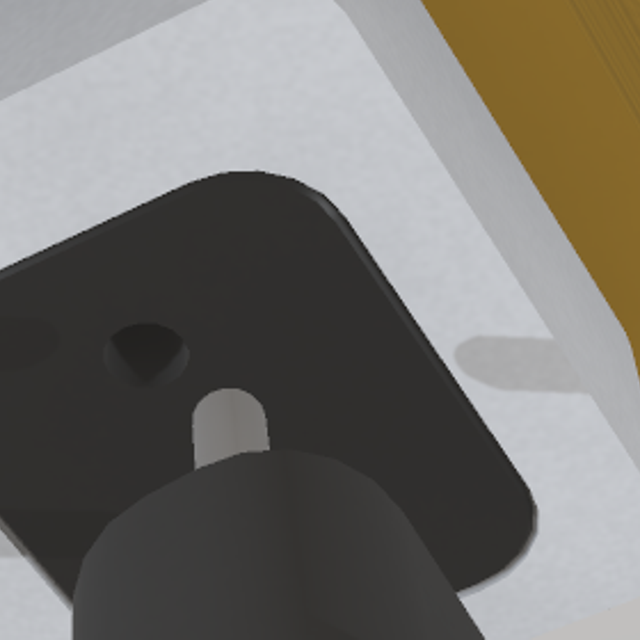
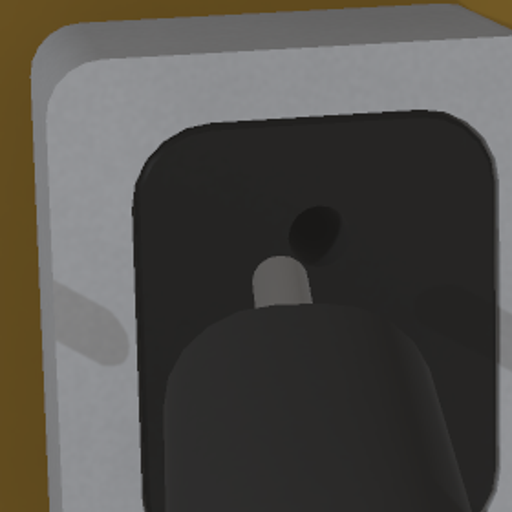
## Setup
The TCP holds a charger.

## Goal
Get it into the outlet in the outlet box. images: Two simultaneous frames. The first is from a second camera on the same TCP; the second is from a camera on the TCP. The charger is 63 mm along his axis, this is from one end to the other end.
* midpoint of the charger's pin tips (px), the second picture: (280, 382)
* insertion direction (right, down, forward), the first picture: [0.00, -0.53, 0.85]
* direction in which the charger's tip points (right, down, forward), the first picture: [-0.02, -0.32, 0.95]
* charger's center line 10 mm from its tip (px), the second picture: (290, 453)
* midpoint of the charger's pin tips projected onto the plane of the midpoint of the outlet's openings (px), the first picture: (298, 424)
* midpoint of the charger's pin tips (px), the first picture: (306, 533)

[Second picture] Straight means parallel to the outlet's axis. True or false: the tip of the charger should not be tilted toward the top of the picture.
True

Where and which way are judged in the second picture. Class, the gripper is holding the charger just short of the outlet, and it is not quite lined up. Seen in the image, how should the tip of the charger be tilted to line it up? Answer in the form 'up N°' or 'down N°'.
down 11°
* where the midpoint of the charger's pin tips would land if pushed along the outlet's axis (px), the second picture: (257, 342)
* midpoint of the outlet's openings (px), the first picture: (219, 451)
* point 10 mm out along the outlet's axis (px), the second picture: (349, 383)

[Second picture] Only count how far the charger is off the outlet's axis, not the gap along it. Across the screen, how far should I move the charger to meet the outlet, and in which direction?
6 mm to the right

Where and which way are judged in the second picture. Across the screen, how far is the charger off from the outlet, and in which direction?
6 mm to the left
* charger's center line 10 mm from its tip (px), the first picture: (320, 630)
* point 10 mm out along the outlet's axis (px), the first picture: (222, 566)
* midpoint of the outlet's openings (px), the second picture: (321, 342)
